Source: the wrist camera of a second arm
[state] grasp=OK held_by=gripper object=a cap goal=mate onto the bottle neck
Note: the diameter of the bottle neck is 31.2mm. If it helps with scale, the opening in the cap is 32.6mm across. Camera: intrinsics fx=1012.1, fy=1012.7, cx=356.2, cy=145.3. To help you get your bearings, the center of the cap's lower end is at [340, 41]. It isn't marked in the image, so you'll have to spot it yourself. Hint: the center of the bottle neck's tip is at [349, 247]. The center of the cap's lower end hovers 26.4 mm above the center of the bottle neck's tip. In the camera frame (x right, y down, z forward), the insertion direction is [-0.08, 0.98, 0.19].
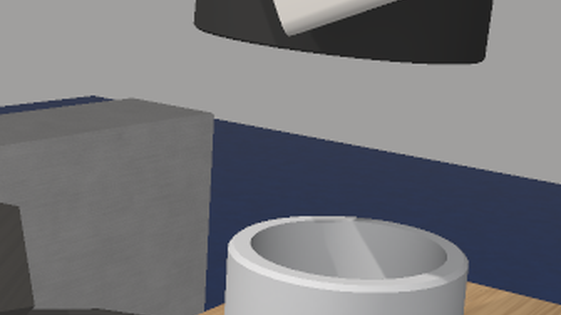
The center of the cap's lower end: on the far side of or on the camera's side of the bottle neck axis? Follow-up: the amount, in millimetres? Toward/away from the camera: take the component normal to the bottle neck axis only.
Far side, 0.6 mm

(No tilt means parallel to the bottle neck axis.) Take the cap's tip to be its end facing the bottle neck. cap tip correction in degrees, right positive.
2.4

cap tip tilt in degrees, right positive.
-2.4

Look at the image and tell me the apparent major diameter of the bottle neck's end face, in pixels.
231 px

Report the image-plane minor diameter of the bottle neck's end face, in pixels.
67 px

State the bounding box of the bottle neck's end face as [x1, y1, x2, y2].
[233, 215, 463, 285]

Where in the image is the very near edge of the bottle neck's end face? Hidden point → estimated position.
[347, 284]

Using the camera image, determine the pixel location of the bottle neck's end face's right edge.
[463, 255]

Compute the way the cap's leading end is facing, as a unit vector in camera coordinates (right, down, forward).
[-0.12, 0.98, 0.19]

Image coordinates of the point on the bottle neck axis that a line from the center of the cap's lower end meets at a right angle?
[364, 44]
